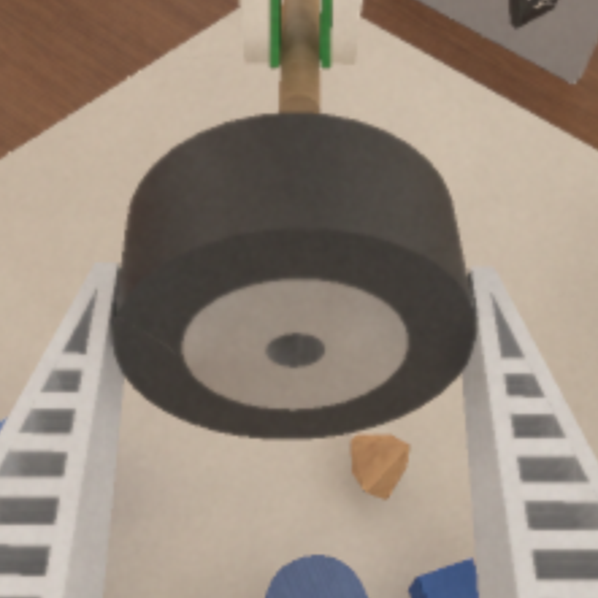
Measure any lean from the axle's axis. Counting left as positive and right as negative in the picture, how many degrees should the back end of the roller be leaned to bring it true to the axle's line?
2°
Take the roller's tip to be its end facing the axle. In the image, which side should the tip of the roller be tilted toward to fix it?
Right
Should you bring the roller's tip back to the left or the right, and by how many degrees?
The right, 2°
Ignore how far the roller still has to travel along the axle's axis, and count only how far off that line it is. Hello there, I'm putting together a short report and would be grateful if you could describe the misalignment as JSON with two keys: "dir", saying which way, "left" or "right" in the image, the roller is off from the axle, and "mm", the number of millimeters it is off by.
{"dir": "left", "mm": 1}
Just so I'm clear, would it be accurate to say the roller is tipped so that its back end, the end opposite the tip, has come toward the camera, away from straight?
No
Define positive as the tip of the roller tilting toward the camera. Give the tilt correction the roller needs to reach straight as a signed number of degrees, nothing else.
-3
